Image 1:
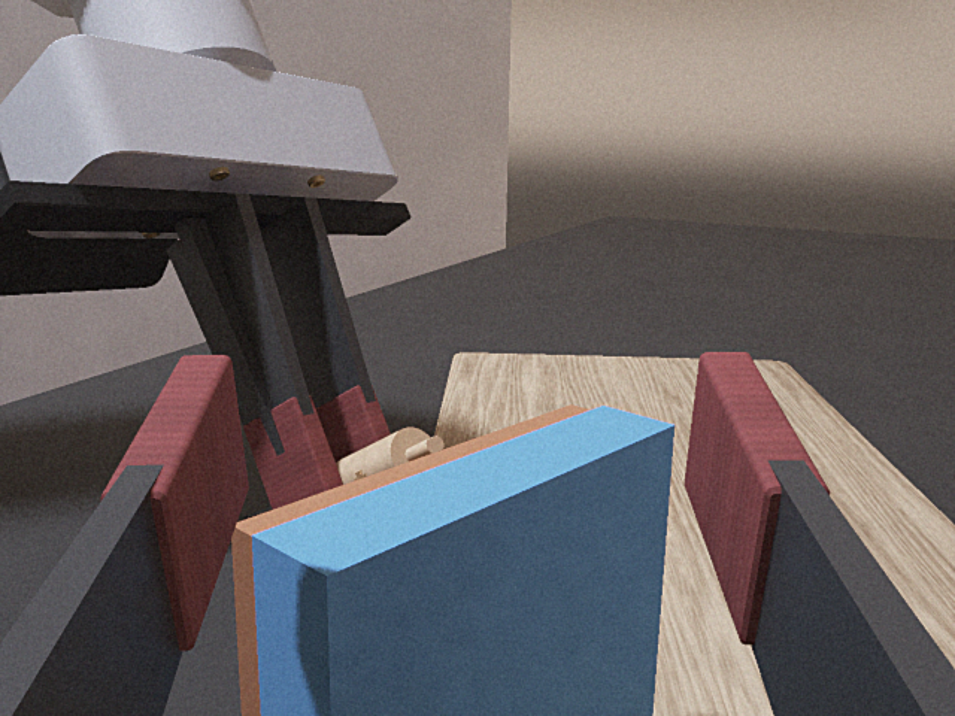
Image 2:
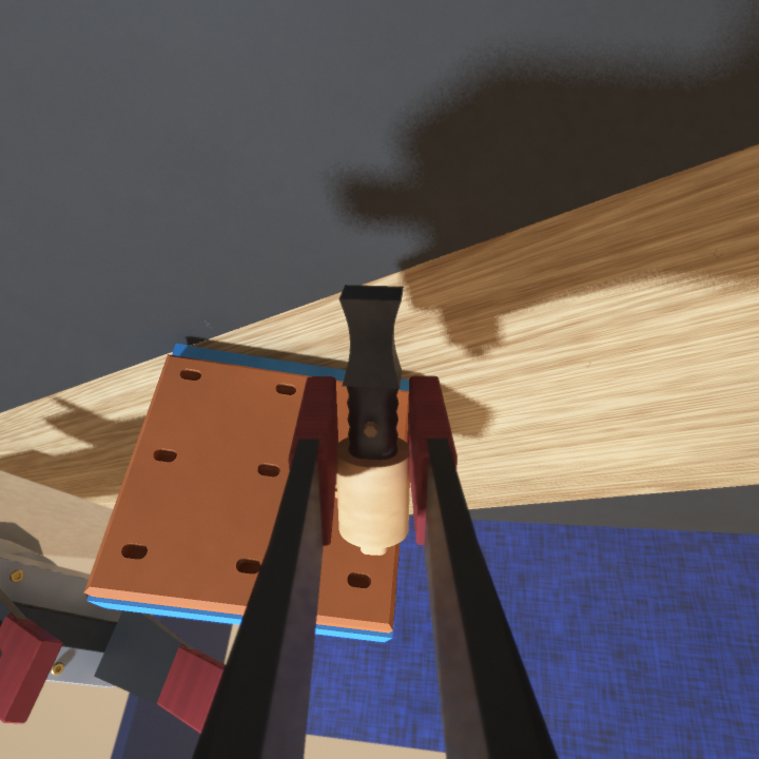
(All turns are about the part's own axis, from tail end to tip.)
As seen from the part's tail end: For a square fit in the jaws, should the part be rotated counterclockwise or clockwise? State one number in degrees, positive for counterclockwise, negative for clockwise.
6
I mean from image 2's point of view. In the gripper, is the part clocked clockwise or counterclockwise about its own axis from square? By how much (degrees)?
Clockwise, 6°
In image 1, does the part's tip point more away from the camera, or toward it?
Toward
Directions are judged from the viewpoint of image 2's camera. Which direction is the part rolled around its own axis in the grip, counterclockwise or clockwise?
Clockwise
